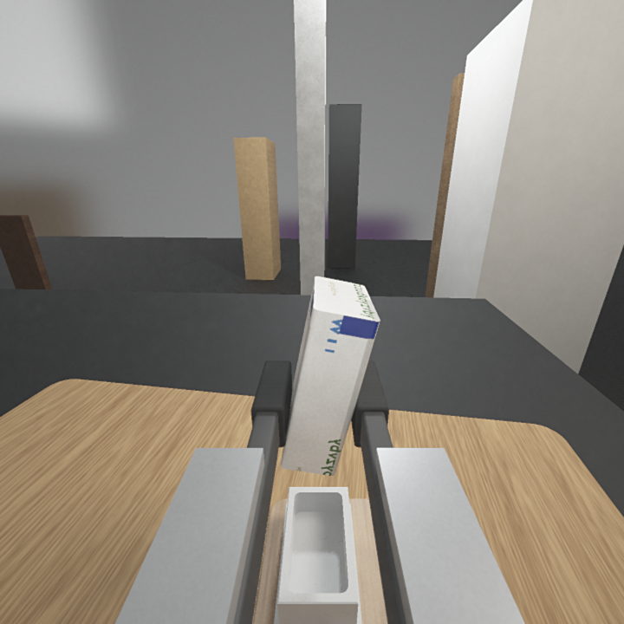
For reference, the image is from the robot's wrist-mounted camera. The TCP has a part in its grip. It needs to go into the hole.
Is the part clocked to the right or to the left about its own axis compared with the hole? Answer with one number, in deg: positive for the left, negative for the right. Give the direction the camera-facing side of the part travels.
0

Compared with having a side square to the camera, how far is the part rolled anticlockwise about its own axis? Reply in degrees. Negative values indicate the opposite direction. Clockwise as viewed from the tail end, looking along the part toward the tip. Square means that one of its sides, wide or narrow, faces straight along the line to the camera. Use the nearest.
8

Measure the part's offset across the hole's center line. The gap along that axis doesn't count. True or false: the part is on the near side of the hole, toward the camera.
False

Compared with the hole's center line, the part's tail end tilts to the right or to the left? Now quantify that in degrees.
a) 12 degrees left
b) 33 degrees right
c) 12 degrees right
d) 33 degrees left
c

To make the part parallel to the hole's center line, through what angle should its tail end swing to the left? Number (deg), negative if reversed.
12

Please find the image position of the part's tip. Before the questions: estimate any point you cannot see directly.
x=309, y=434

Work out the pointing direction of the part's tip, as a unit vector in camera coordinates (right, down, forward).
[-0.20, 0.92, 0.34]

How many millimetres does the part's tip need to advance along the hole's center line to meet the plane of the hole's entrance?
38 mm

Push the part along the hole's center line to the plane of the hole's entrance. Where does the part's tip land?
x=310, y=501
